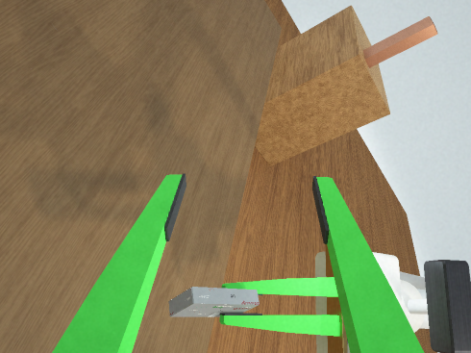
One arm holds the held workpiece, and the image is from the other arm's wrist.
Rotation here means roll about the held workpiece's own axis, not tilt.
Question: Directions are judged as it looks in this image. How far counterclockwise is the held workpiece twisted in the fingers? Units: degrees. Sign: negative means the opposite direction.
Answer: +18
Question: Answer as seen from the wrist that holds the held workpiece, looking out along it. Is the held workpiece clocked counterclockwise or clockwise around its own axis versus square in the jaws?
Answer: Clockwise
